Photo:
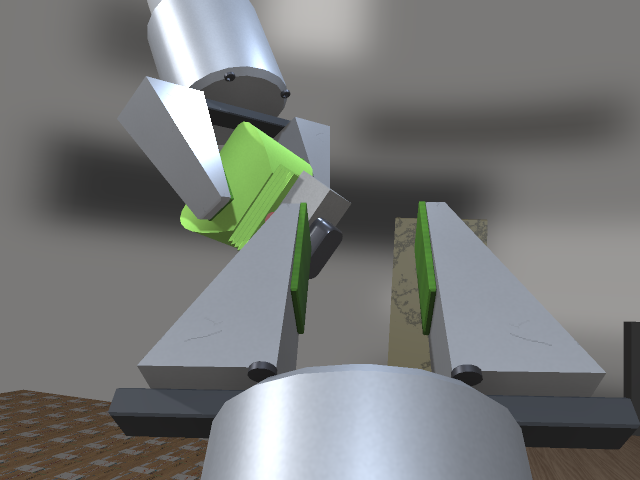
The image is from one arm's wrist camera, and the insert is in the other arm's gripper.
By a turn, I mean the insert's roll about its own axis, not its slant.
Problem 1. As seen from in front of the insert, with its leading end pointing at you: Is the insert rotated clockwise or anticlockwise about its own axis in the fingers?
Clockwise

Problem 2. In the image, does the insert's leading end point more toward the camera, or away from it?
Toward

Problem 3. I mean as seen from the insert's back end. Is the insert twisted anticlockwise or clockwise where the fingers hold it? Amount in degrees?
17 deg anticlockwise
